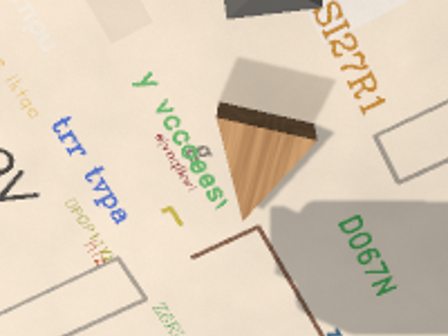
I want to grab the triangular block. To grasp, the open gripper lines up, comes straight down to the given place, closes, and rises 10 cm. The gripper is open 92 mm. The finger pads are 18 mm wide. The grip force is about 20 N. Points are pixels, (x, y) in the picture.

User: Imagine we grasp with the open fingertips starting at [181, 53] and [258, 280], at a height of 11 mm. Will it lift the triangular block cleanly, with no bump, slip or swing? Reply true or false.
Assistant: true
